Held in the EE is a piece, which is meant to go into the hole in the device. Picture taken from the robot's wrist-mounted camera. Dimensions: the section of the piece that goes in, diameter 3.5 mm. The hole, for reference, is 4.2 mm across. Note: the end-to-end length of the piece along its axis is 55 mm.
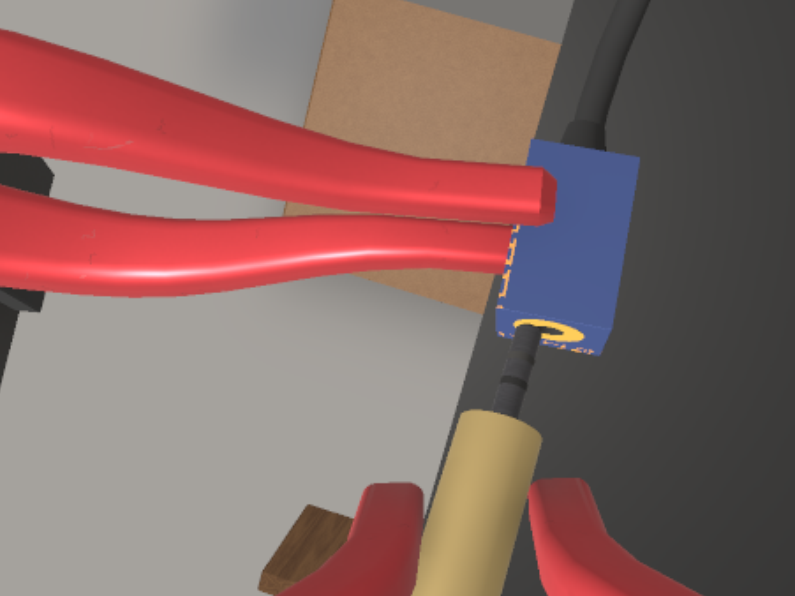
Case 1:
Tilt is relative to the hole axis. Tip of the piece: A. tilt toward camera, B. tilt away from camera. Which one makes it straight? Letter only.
A
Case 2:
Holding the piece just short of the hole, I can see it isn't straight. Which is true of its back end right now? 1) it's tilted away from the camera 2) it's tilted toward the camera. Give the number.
2
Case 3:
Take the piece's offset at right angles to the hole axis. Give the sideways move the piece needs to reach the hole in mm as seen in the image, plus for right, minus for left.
+2 mm
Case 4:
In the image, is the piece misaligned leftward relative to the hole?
Yes
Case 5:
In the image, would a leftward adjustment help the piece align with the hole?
No
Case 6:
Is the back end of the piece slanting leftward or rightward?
It slants leftward.
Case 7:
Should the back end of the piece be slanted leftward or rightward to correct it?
It should be slanted rightward.
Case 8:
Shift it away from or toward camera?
Away
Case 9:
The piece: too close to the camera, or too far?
Too close
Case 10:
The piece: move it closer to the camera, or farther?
Farther
